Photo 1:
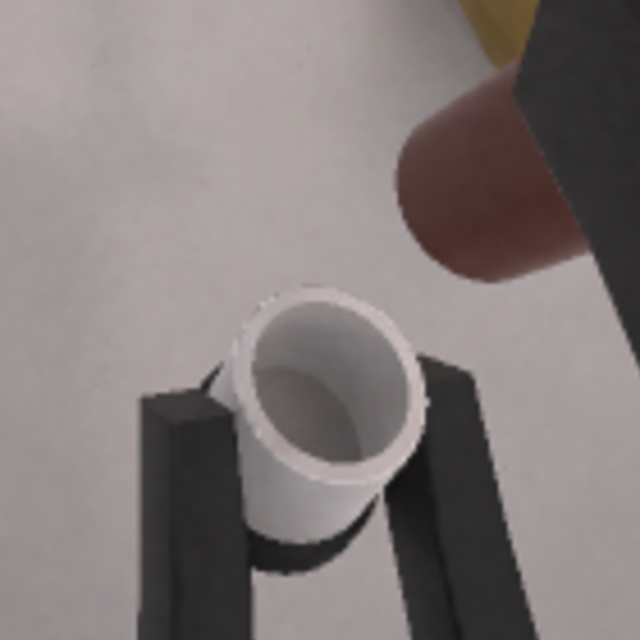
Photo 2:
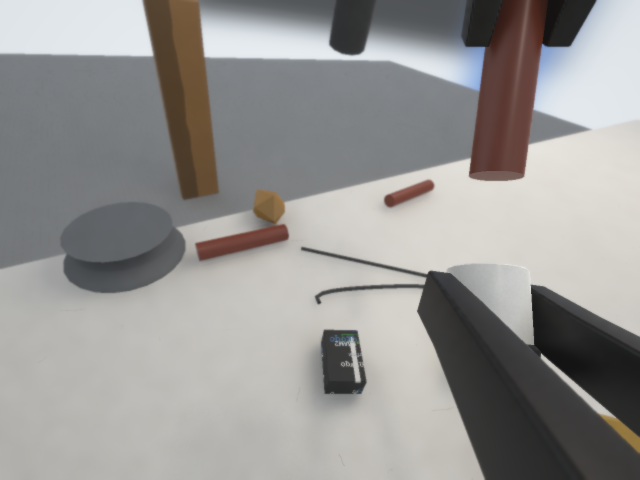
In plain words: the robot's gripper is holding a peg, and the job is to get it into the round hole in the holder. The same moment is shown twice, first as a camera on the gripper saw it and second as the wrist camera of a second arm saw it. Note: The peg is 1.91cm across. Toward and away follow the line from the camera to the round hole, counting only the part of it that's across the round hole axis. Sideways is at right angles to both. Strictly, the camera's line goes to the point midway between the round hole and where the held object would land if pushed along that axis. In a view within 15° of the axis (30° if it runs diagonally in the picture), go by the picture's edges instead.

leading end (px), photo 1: (478, 192)
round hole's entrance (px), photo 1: (330, 379)
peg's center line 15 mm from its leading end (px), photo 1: (539, 162)
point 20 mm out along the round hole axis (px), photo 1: (376, 312)
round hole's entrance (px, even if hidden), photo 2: (485, 270)
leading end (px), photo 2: (495, 176)
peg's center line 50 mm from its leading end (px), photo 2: (512, 46)
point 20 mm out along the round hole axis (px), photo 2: (484, 216)
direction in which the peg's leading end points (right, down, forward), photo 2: [-0.11, 0.99, 0.04]
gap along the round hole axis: 39.3 mm
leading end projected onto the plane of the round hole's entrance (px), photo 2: (498, 275)
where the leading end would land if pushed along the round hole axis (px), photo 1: (375, 339)

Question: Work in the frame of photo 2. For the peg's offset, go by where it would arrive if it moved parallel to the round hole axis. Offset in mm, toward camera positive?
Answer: -7.8 mm

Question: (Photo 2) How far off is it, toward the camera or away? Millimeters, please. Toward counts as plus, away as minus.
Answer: -7.8 mm

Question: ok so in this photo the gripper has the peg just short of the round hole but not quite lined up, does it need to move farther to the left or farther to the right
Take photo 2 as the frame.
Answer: farther to the left

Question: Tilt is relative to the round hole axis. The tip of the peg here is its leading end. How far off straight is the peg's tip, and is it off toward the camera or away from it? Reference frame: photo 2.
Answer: 15°, away from the camera

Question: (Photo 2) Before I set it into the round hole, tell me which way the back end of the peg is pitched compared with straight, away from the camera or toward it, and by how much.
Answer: Toward the camera by 15°
